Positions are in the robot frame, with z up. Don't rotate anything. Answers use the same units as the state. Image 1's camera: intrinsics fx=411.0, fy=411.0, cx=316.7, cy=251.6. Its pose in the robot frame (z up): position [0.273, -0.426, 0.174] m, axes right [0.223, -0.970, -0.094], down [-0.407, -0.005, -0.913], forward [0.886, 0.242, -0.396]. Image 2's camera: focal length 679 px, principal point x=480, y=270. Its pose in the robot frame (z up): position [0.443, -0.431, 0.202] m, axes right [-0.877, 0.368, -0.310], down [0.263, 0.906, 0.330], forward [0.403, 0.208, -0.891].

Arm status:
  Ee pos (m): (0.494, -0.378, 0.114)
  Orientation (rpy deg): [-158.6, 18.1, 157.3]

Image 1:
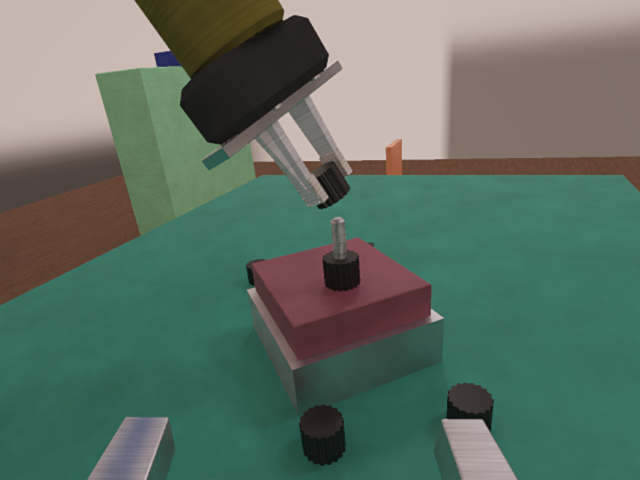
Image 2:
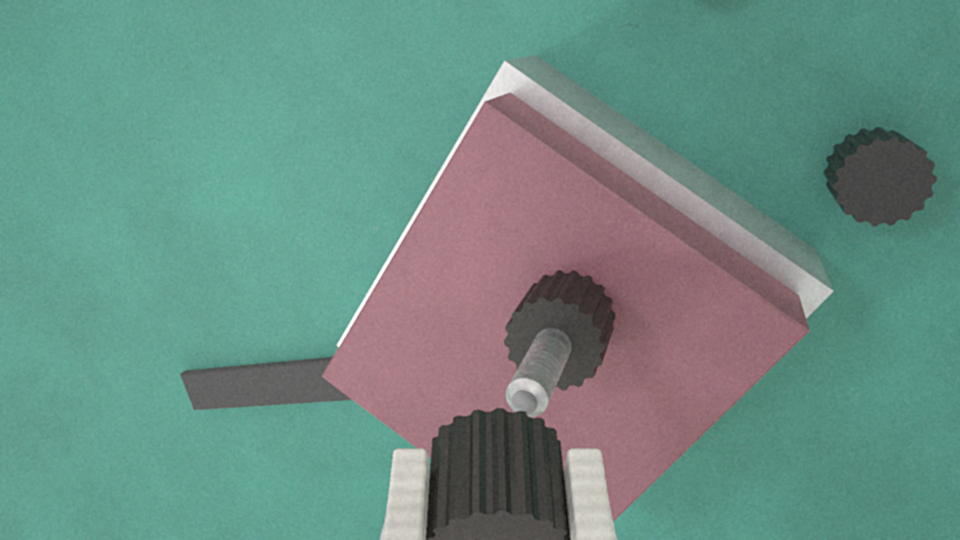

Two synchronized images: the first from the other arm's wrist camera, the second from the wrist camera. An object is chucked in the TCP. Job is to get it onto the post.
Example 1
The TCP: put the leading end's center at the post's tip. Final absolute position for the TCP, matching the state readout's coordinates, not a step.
(0.491, -0.380, 0.103)
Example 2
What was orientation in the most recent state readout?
[-158.6, 18.1, 157.3]
